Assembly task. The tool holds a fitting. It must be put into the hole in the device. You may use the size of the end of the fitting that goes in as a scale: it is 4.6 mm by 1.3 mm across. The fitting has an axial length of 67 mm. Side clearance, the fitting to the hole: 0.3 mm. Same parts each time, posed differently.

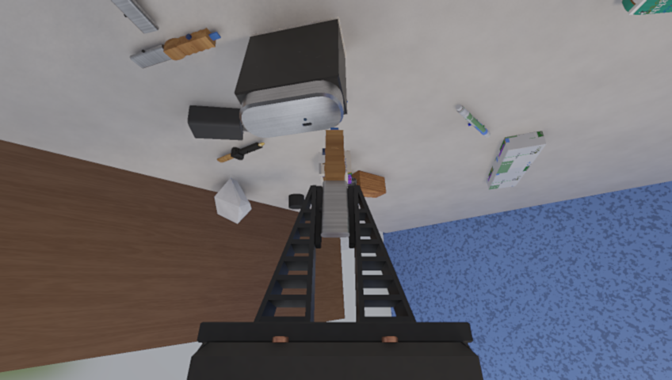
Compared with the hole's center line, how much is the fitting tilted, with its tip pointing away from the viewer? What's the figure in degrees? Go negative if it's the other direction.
7

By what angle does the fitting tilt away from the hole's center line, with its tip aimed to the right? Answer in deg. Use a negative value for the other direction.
0

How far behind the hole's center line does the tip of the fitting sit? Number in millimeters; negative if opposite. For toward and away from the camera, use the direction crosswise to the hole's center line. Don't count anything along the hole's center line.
-4.7
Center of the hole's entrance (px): [307, 124]
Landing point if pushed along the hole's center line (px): [334, 119]

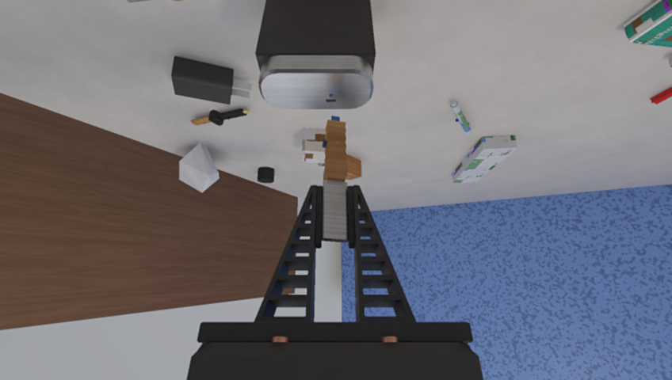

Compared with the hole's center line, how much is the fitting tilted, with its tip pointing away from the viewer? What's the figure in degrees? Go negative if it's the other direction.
1

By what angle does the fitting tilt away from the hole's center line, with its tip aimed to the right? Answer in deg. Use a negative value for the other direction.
0

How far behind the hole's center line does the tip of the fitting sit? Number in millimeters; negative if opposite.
2.5
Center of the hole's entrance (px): [331, 100]
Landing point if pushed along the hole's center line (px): [335, 104]

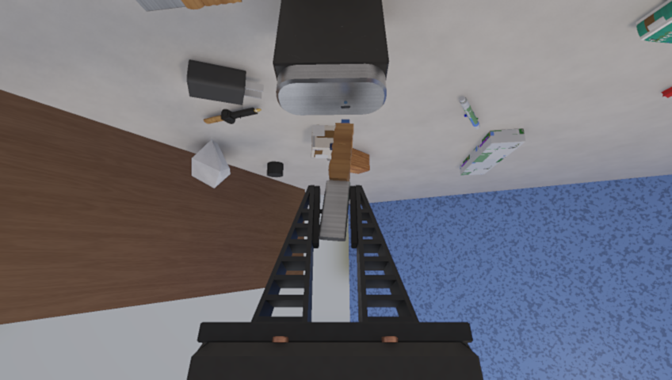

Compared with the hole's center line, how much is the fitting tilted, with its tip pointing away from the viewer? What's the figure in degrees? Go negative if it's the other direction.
6

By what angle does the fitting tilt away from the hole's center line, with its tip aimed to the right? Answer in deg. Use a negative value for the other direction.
6

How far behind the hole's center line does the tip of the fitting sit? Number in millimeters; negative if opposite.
-1.6
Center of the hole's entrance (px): [345, 107]
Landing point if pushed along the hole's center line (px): [345, 105]

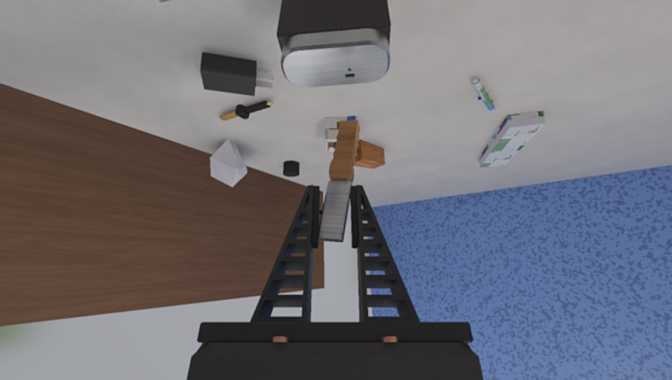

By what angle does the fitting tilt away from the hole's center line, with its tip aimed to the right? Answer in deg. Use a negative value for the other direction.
9

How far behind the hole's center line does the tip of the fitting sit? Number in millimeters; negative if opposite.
4.0
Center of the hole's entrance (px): [349, 75]
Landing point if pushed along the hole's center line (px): [350, 81]

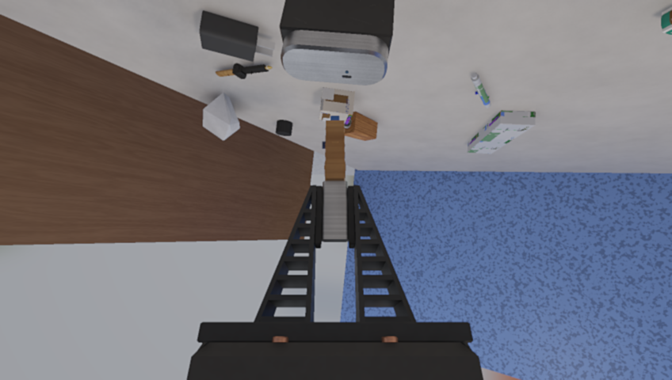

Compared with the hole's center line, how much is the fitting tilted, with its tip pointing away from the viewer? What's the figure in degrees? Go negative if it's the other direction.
10

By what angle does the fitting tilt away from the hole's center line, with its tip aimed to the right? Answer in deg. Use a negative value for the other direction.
-6

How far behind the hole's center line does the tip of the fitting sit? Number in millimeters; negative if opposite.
-3.4
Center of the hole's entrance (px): [346, 76]
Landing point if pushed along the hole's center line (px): [340, 71]

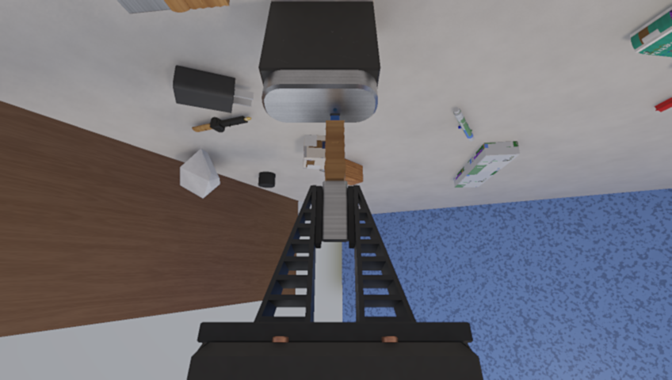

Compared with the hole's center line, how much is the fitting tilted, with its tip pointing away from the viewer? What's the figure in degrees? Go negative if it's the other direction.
0

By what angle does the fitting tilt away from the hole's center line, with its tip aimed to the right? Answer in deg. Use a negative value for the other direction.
0

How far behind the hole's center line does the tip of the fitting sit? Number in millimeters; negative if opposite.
0.0
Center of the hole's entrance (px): [335, 114]
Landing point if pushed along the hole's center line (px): [335, 114]

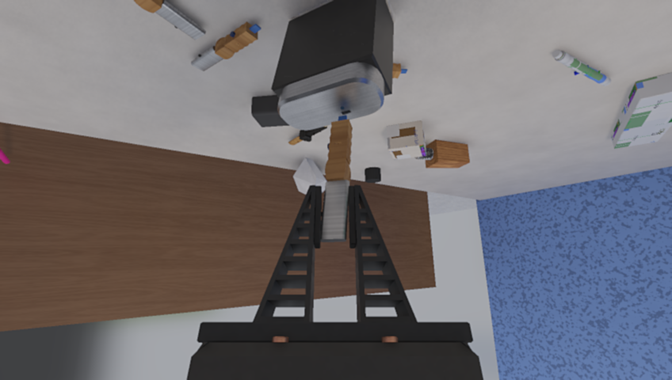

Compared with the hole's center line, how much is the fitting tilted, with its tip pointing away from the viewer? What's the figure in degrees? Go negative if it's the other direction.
3

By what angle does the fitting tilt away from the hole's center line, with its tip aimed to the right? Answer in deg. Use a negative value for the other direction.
-2

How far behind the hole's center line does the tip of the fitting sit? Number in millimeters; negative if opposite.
0.4
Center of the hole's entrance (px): [345, 112]
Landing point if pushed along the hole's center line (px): [343, 112]

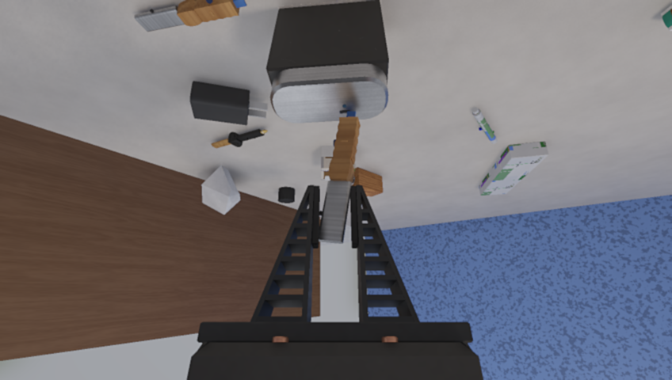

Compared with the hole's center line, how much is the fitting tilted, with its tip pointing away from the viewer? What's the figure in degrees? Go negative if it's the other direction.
-9

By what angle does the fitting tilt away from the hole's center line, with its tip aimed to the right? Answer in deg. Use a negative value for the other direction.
9

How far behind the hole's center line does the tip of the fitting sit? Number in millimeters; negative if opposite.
-0.3
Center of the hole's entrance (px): [344, 111]
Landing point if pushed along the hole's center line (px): [351, 111]
